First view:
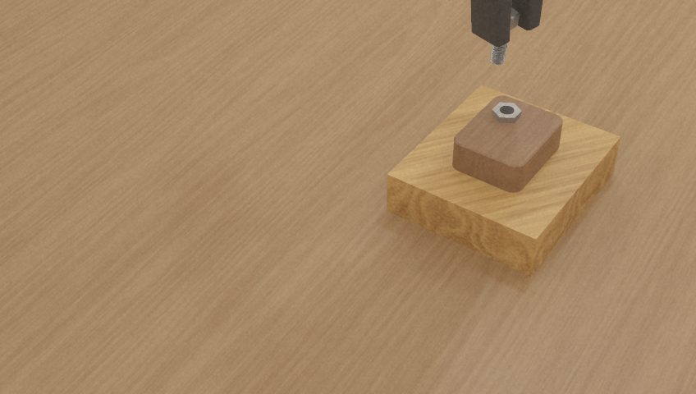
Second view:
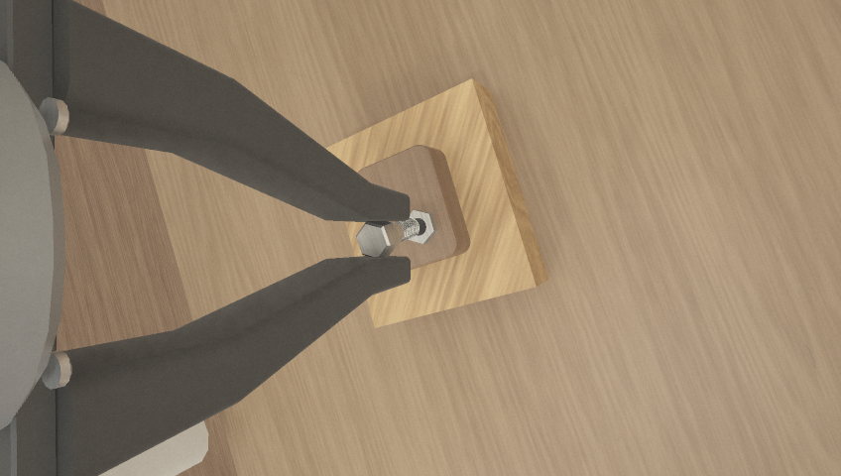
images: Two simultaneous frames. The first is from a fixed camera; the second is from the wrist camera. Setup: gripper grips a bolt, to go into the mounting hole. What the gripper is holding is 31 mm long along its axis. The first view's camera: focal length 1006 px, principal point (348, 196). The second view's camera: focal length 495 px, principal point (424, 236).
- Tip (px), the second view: (411, 227)
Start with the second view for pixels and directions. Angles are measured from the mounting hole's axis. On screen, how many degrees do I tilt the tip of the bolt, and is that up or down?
7°, down
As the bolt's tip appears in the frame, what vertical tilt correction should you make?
Tip tilted down
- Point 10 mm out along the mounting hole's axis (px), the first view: (508, 95)
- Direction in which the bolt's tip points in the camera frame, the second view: [0.43, -0.17, 0.88]
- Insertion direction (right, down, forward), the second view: [0.44, -0.05, 0.90]
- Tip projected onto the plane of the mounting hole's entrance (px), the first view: (493, 101)
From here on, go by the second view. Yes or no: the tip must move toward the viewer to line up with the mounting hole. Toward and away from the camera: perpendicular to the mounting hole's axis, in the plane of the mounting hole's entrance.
No
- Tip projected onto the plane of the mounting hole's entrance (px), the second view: (438, 225)
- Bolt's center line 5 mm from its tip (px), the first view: (498, 53)
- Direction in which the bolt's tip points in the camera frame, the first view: [-0.08, 0.80, 0.60]
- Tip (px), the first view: (496, 61)
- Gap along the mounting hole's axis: 27.0 mm
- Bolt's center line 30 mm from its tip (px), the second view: (372, 240)
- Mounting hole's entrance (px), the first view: (506, 110)
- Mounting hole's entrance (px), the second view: (418, 226)
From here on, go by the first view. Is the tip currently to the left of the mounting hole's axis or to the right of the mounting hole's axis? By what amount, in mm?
Left, 8.1 mm
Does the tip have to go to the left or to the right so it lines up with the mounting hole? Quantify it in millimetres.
Right, 8.1 mm
